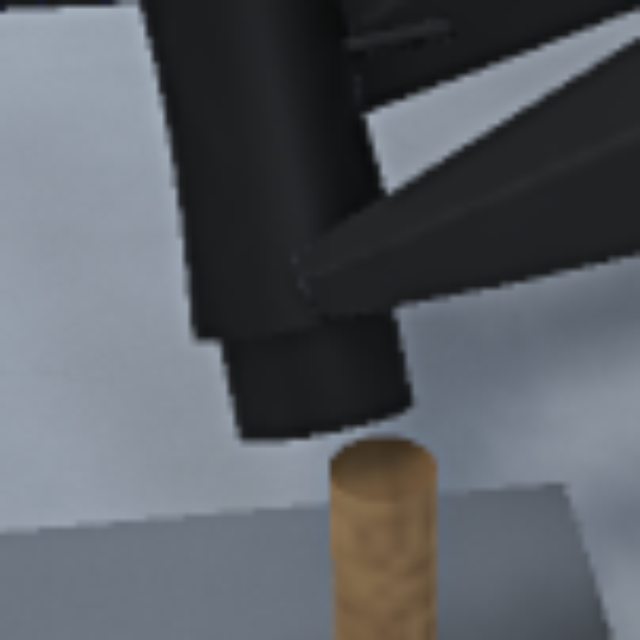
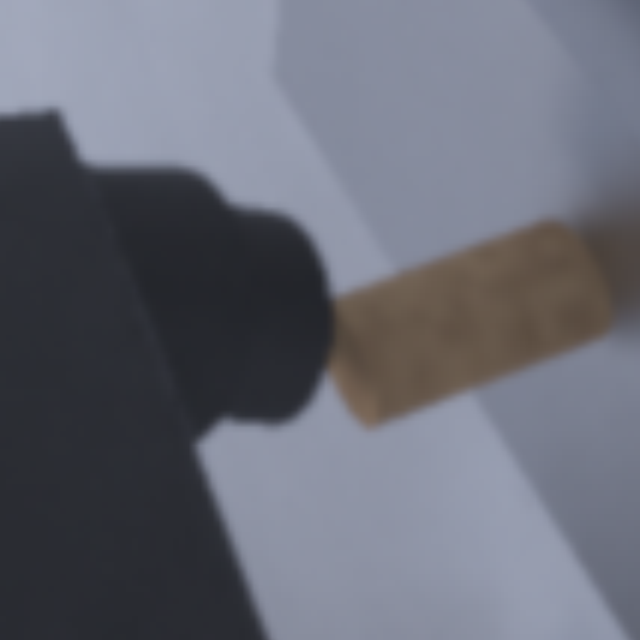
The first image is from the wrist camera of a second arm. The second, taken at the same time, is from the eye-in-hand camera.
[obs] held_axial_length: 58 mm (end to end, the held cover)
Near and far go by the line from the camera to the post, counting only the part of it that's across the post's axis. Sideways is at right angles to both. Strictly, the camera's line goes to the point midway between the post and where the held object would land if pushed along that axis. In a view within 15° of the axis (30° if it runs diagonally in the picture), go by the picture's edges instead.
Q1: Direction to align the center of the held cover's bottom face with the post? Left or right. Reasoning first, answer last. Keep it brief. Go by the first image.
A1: Leading end at [326, 422], post at [382, 468]
Gap along the axis ≈ 4.3 mm
Pushed straight on, it lands at [328, 458]
Its miss has a component of 53.7 px left
Scale that way ≈ 10.67 px/mm
Offset = 53.7 / 10.67 = 5.0 mm
Answer: Right

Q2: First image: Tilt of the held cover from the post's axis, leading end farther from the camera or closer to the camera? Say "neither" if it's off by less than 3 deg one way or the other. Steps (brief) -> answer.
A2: If it were straight, the held cover would be seen about 53° from end-on
It's seen about 83° from end-on
Its tail end leans 83 - 53 = 30° farther from the camera, so its leading end points closer to the camera
Answer: Closer

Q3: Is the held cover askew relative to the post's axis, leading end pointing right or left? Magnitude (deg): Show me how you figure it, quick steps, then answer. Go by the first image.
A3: Leading end at [326, 422]
30 mm back along its center line: [262, 106]
If it were straight, that would be at [317, 144]
The difference has a component of 57.9 px left
At about 11.33 px/mm, that's 57.9 / 11.33 = 5.1 mm
Its tail end leans asin(5.1 / 30) = 10° that way, so its leading end points right
Answer: Right, 10 deg

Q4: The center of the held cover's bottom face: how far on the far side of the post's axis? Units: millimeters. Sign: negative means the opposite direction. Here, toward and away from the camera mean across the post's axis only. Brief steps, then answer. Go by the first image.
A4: The first image: leading end at [326, 422], post at [382, 468]
The second image: leading end at [271, 315], post at [344, 364]
Let g be the gap along the axis, d the offset away from the first image's camera, and s the offset to the right in the first image
s ≈ -5.0 mm
In the first image it looks 4.3 mm out along the axis: 0.78 g + 0.62 d + 0.01 s = 4.3
In the second image it looks 4.1 mm out along the axis: 0.95 g - 0.3 d - 0.1 s = 4.1
Solving: g = 4.3 mm, d = 1.6 mm
Answer: 1.6
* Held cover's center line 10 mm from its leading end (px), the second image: [173, 303]
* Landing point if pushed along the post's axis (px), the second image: [316, 299]
